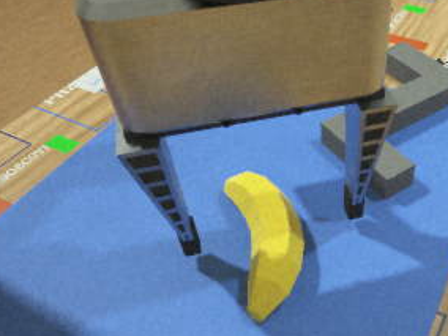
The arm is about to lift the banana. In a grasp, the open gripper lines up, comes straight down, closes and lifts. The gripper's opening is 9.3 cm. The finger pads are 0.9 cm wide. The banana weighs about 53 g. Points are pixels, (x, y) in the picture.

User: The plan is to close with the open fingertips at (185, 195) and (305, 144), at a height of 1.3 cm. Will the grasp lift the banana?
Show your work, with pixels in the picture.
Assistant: Way in: clear.
The fingers overlap it by 0.3 cm from their tips.
They meet a corner or a slope.
That's too steep for friction to hold.
Answer: No.
